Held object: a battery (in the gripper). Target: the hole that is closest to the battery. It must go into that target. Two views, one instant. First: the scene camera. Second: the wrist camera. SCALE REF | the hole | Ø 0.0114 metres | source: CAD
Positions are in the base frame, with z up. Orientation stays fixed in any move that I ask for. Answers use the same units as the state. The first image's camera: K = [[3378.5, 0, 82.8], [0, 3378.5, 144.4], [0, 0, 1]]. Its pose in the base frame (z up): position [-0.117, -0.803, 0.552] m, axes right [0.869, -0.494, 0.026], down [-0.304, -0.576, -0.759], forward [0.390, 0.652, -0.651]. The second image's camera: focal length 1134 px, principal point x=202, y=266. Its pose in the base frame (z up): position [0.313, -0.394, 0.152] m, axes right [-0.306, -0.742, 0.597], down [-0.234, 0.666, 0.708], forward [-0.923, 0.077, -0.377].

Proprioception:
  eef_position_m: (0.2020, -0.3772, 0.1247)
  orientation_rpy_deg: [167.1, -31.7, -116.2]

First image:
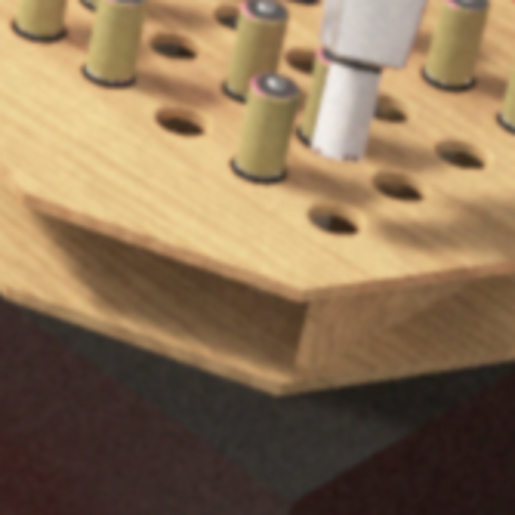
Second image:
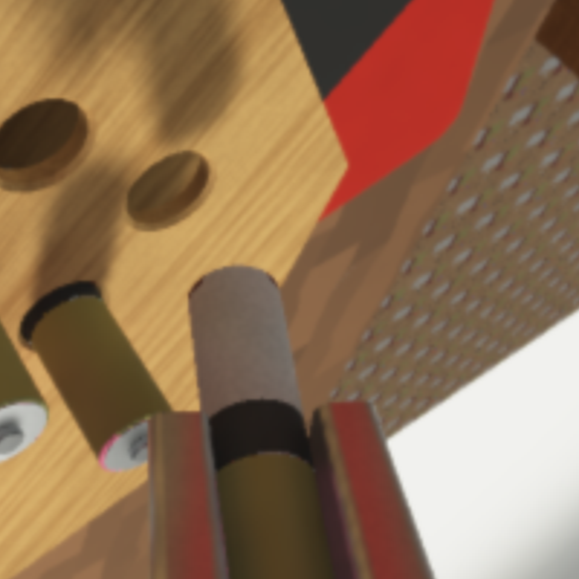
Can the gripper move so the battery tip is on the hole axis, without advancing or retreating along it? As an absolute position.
(0.2045, -0.3787, 0.1243)
